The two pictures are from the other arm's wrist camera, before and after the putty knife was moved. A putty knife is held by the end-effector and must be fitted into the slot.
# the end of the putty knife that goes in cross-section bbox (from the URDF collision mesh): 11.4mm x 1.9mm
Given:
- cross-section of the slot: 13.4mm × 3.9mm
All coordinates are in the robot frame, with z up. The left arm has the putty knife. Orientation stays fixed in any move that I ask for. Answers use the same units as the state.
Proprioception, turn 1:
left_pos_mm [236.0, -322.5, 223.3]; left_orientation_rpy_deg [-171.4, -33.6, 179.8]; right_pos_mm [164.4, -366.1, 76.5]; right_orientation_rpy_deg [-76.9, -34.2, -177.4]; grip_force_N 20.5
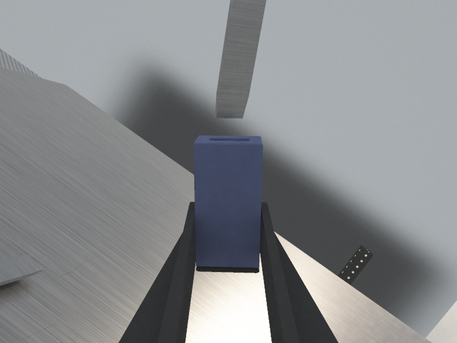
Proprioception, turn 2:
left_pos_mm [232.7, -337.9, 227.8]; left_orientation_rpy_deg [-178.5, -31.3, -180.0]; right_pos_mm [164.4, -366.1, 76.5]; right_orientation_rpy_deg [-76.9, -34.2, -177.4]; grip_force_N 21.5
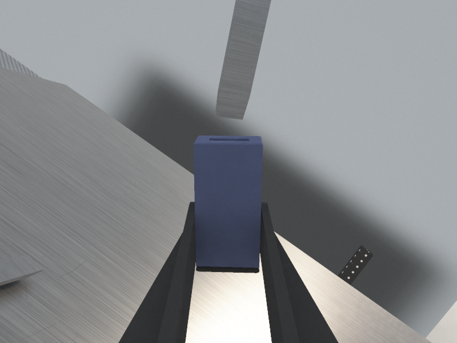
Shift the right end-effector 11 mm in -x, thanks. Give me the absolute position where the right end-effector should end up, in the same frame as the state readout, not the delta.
[153.4, -366.1, 76.5]
